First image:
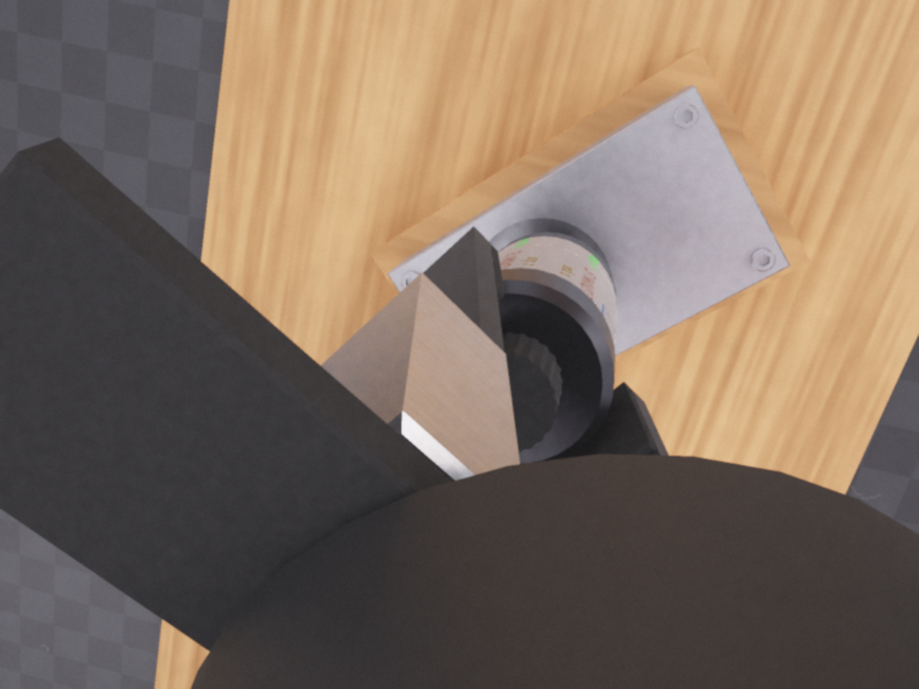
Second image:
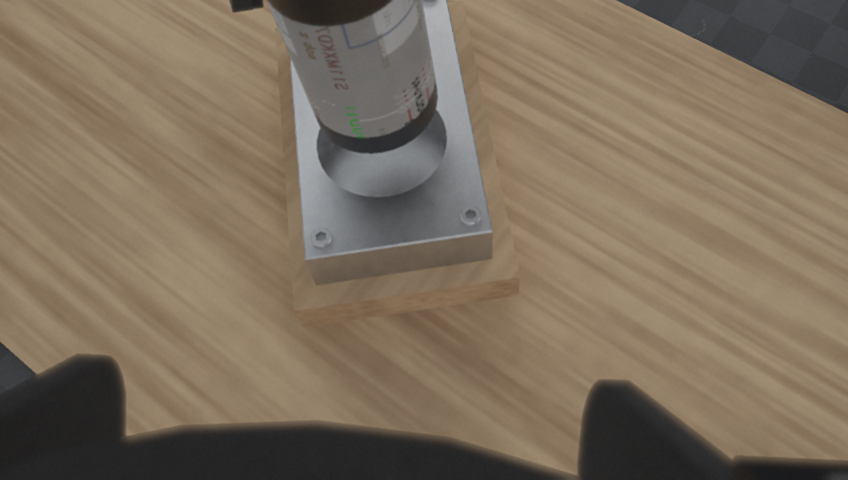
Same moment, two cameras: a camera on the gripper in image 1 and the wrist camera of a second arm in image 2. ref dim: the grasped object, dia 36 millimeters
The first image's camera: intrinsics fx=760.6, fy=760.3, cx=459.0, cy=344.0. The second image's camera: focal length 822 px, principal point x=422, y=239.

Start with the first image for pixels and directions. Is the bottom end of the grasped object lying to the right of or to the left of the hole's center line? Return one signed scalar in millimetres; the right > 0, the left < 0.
2.4
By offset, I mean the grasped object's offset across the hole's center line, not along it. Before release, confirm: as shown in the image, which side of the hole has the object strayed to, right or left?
Right
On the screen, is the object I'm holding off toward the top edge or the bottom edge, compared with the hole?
top
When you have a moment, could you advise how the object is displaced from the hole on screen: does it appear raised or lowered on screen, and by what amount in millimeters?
Raised, 0.8 mm
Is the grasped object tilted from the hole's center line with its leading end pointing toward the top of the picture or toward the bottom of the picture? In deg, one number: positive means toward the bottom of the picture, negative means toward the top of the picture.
2
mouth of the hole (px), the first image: x=541, y=288
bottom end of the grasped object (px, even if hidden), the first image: x=547, y=299
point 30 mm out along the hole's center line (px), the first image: x=534, y=317
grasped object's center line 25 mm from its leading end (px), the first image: x=537, y=321
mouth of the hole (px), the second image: x=381, y=140
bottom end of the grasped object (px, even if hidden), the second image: x=377, y=104
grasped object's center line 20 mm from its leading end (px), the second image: x=364, y=61
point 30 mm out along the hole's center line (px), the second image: x=369, y=78
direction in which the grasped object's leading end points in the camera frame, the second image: [0.12, 0.43, 0.89]
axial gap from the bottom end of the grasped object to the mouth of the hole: 14.7 mm
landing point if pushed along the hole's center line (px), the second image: x=382, y=133
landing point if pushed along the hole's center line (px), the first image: x=549, y=286
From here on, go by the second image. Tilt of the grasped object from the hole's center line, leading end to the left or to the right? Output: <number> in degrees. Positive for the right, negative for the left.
3
